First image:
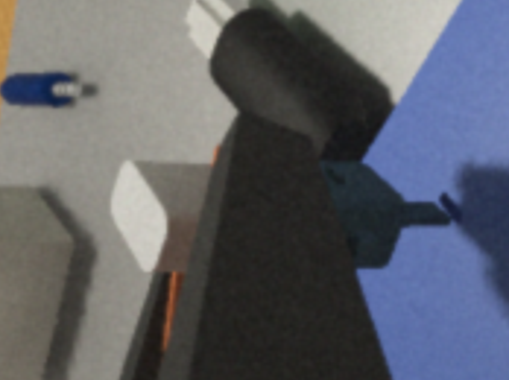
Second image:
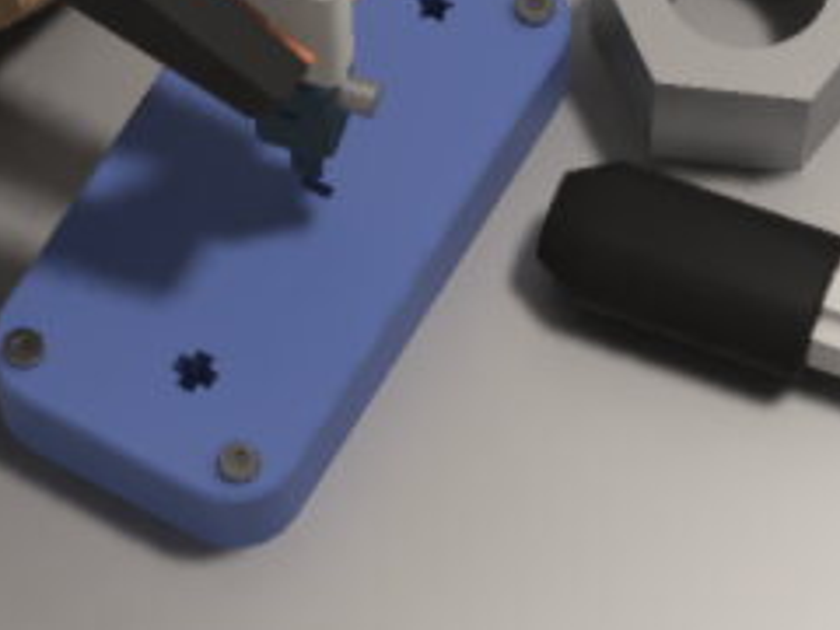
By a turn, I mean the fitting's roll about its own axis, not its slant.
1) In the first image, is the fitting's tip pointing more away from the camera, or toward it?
Away
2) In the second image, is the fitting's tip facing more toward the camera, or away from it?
Away
